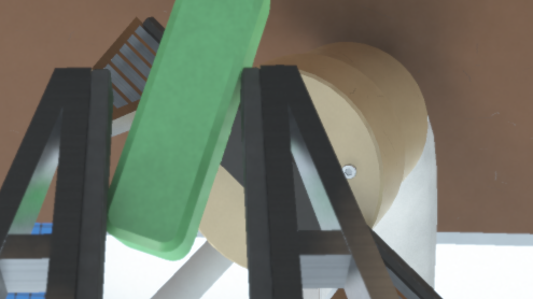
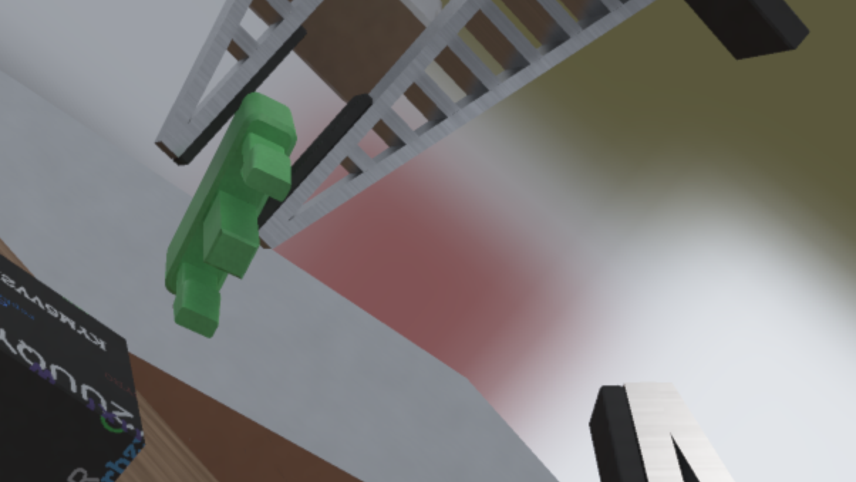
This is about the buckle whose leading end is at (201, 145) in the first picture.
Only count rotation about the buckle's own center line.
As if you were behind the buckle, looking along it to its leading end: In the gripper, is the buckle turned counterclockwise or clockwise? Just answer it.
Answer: clockwise
